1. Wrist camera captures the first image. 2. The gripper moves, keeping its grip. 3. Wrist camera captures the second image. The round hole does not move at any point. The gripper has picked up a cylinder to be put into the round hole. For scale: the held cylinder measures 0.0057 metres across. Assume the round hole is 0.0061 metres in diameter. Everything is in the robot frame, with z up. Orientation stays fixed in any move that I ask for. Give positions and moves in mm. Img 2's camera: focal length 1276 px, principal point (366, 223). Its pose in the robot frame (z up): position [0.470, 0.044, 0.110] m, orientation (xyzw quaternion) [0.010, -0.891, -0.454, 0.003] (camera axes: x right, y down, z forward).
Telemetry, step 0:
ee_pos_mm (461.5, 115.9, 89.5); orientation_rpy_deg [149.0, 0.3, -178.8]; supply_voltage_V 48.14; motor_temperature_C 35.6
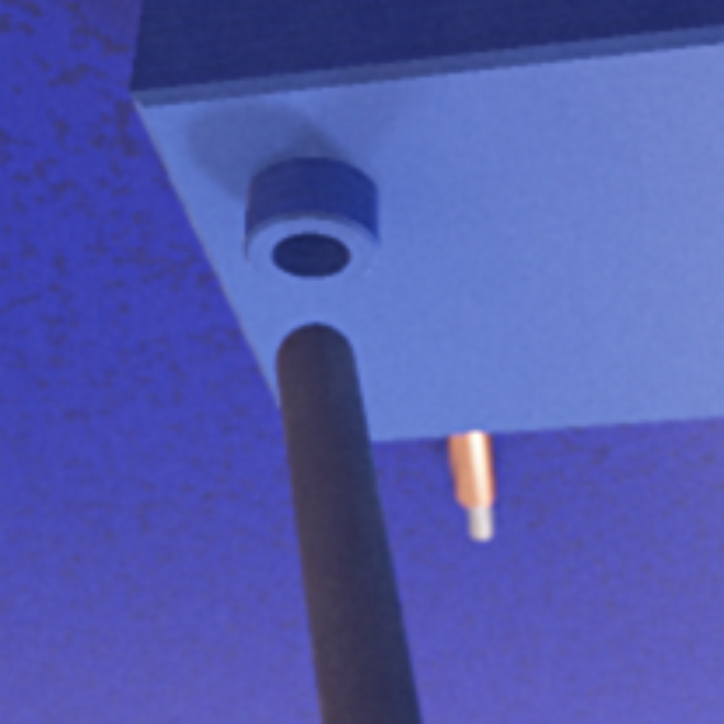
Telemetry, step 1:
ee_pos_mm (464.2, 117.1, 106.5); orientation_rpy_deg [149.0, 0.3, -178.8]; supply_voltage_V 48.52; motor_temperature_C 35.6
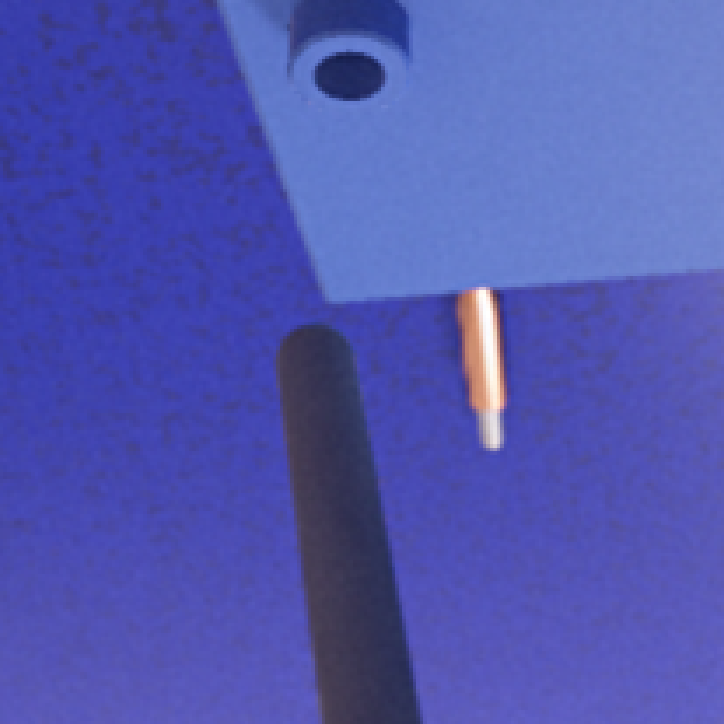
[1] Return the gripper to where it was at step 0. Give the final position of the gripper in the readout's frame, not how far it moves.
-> (461.5, 115.9, 89.5)
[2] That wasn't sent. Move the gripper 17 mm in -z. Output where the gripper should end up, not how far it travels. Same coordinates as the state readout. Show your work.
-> Now at (464.2, 117.1, 106.5)
Move by (0.0, 0.0, -17.0)
x: 464.2 + 0.0 = 464.2
y: 117.1 + 0.0 = 117.1
z: 106.5 - 17.0 = 89.5
Answer: (464.2, 117.1, 89.5)
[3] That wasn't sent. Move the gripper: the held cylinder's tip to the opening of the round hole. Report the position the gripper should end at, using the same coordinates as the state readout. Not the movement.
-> (461.7, 116.9, 82.2)
